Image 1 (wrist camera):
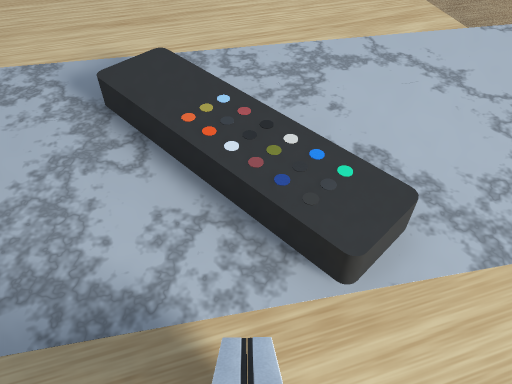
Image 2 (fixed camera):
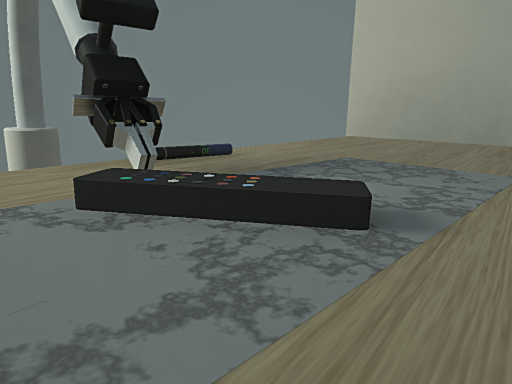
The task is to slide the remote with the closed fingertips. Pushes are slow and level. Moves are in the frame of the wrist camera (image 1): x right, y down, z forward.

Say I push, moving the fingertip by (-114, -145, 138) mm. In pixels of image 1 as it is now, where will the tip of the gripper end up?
(73, 52)

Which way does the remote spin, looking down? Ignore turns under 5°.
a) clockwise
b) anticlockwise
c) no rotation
c
